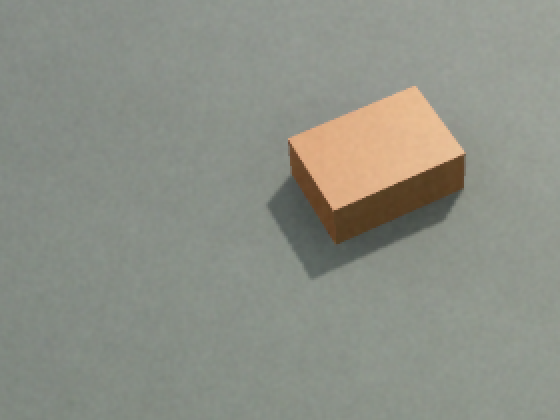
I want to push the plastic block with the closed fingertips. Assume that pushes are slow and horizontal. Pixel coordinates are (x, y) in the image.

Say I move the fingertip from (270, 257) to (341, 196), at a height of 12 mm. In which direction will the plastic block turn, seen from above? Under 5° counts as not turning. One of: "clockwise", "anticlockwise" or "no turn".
no turn
